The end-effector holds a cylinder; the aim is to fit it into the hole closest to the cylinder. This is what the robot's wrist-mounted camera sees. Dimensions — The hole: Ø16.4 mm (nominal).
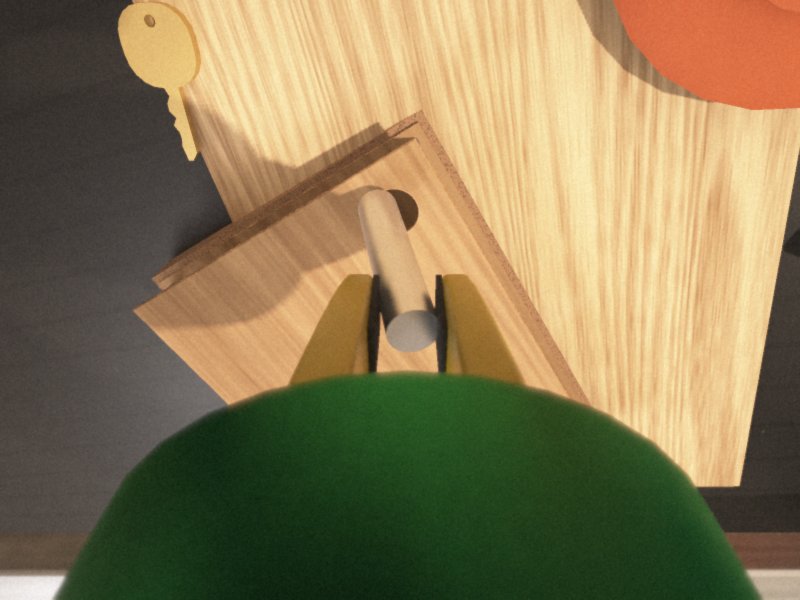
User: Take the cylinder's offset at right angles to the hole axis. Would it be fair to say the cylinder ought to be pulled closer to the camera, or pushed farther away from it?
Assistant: pushed
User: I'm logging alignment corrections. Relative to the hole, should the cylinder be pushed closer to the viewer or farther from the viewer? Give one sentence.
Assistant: It should be pushed farther from the viewer.
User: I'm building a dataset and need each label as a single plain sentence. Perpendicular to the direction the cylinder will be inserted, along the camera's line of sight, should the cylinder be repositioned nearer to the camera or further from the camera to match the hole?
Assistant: It should be repositioned further from the camera.
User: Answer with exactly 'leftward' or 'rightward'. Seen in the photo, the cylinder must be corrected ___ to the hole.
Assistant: rightward
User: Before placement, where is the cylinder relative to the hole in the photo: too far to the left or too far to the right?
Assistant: It's too far to the left.
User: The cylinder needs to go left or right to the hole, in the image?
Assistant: Right
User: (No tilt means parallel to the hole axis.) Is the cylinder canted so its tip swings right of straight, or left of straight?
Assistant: Left
